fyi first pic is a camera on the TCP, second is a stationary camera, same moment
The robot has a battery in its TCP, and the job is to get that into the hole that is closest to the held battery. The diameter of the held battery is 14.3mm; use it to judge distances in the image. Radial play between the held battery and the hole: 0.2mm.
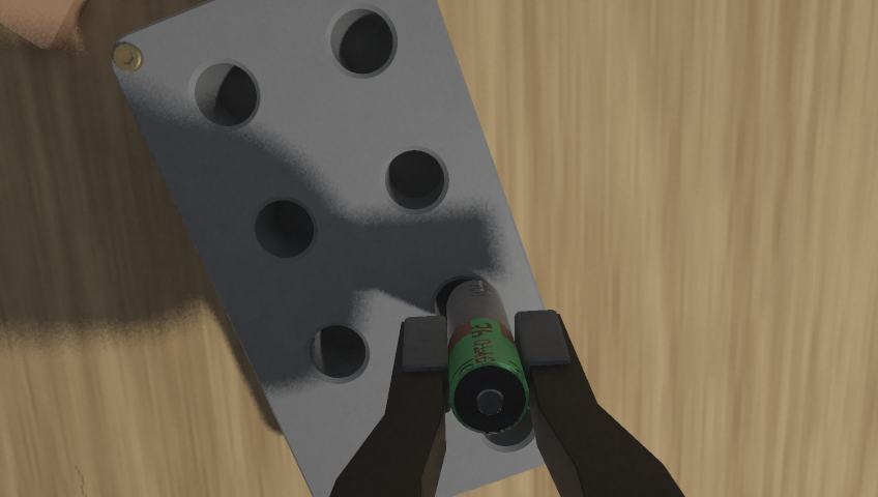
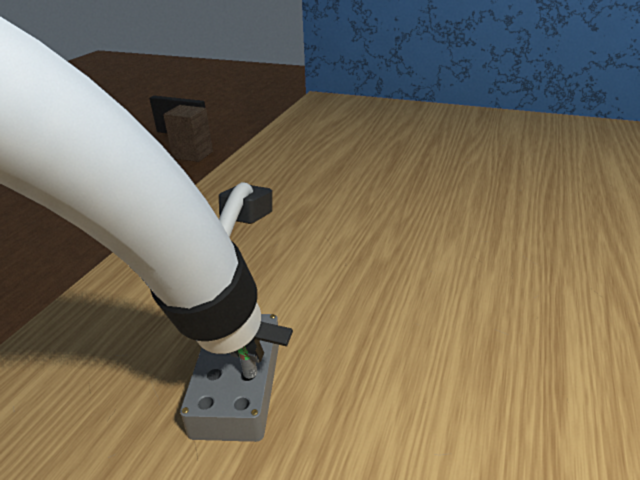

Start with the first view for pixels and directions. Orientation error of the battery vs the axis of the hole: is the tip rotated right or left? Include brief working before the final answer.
Tip at (474,306)
50 mm back along its center line: (489,399)
If it were straight, that would be at (498,392)
The difference has a component of 10.2 px left
At about 5.62 px/mm, that's 10.2 / 5.62 = 1.8 mm
Its rear end leans asin(1.8 / 50) = 2° that way, so its tip points right
=> Right
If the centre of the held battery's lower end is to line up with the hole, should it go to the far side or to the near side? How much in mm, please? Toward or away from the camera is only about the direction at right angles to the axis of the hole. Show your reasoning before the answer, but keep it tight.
The first view: tip at (474,306), hole at (463,307)
The second view: tip at (250,373), hole at (247,374)
Let g be the gap along the axis, d the offset away from the first view's camera, and s the offset to the right in the first view
s ≈ 3.0 mm
In the first view it looks 0.3 mm out along the axis: 0.31 g + 0.95 d - 0.03 s = 0.3
In the second view it looks 0.9 mm out along the axis: 0.66 g - 0.69 d - 0.3 s = 0.9
Solving: g = 2.4 mm, d = -0.4 mm
=> 0.4 mm to the far side
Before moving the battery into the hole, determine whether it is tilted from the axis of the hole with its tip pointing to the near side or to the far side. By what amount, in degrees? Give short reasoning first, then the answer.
If it were straight, the battery would be seen about 18° from end-on
It's seen about 19° from end-on
Its rear end leans 19 - 18 = 1° to the far side, so its tip points to the near side
=> 1 deg to the near side
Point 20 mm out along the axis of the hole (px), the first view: (468,334)
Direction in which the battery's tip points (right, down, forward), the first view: [0.01, -0.24, 0.97]
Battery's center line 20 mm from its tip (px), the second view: (247,359)
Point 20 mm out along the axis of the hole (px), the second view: (245,361)
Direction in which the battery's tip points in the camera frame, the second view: [0.07, 0.82, 0.57]
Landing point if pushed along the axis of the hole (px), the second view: (250,374)
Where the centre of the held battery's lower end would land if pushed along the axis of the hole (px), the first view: (474,303)
